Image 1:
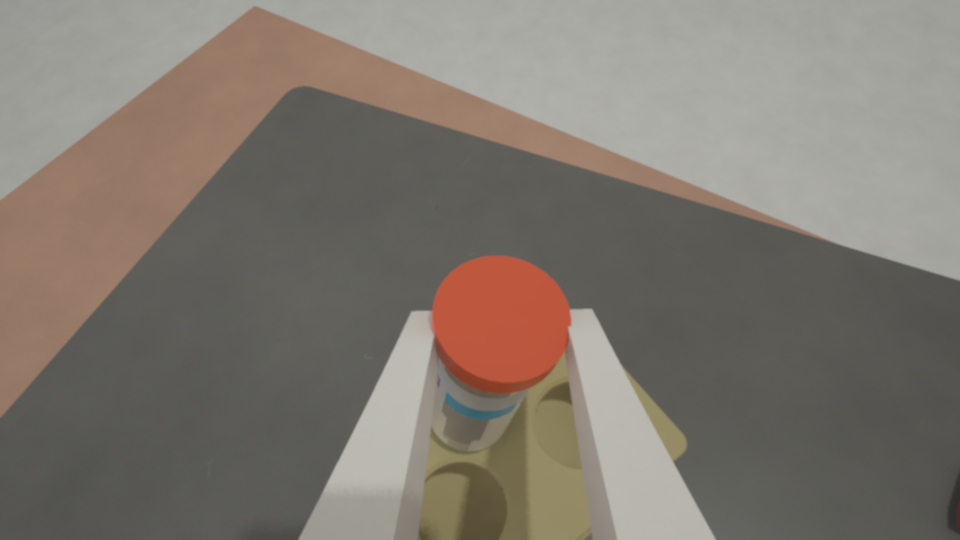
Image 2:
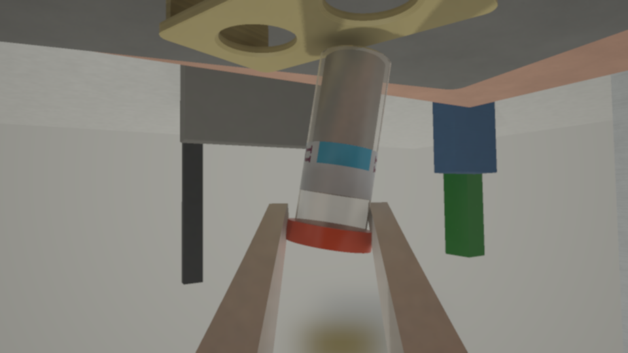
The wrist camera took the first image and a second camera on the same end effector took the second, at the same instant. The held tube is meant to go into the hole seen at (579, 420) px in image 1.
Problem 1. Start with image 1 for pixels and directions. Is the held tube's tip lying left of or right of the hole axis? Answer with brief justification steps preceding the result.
Leading end at [468, 410], hole at [579, 420]
Gap along the axis ≈ 6.5 mm
Pushed straight in, it lands at [469, 417]
Its miss has a component of 109.5 px left
Scale that way ≈ 2.99 px/mm
Offset = 109.5 / 2.99 = 36.6 mm
=> left
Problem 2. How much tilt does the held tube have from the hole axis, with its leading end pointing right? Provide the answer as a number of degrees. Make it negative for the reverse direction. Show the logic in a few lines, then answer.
Leading end at [468, 410]
50 mm back along its center line: [490, 350]
If it were straight, that would be at [458, 346]
The difference has a component of 32.1 px right
At about 3.88 px/mm, that's 32.1 / 3.88 = 8.3 mm
Its back end leans asin(8.3 / 50) = 10° that way, so its leading end points left
=> -10
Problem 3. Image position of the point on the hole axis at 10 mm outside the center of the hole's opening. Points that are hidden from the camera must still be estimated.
[582, 410]
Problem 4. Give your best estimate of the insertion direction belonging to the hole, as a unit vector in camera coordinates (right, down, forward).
[0.04, 0.53, 0.85]
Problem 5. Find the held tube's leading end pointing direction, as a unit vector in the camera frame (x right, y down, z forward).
[-0.13, 0.51, 0.85]
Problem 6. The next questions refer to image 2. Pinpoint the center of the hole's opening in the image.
[258, 42]
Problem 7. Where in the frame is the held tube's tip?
[355, 58]
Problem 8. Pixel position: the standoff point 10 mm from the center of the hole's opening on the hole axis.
[258, 68]
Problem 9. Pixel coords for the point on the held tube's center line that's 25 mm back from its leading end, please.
[346, 123]
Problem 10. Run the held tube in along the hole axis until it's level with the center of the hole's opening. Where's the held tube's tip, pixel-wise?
[355, 41]
